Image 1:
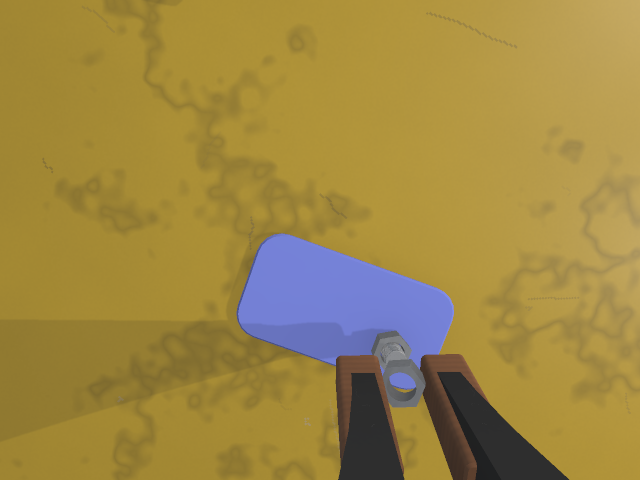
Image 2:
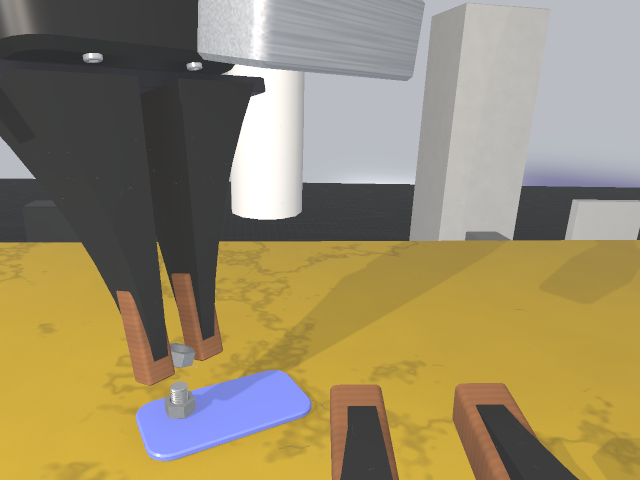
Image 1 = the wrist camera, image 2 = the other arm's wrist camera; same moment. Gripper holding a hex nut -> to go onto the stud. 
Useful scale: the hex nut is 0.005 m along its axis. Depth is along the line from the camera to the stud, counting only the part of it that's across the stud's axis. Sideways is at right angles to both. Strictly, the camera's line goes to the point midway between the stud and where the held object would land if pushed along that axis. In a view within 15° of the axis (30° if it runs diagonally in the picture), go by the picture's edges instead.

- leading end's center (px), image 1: (403, 378)
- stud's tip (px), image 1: (396, 361)
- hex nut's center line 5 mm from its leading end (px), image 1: (401, 386)
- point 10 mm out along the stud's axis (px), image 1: (404, 377)
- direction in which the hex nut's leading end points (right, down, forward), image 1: [0.30, -0.06, 0.95]
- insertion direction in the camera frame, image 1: [0.00, -0.09, 1.00]
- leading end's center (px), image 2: (176, 362)
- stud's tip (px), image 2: (179, 385)
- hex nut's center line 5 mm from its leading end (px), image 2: (179, 348)
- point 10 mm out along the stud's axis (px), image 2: (177, 360)
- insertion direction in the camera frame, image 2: [-0.04, 0.95, 0.30]
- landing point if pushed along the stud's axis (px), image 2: (177, 384)
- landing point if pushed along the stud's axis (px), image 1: (396, 363)

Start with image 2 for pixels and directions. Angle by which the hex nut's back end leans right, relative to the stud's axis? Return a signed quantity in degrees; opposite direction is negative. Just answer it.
15

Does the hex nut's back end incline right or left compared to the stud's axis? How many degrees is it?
right, 15 degrees

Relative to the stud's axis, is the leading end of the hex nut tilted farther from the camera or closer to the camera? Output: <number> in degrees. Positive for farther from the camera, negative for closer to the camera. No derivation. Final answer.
-8

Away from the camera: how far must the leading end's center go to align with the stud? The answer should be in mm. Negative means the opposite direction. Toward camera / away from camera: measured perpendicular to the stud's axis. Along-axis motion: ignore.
-0.5
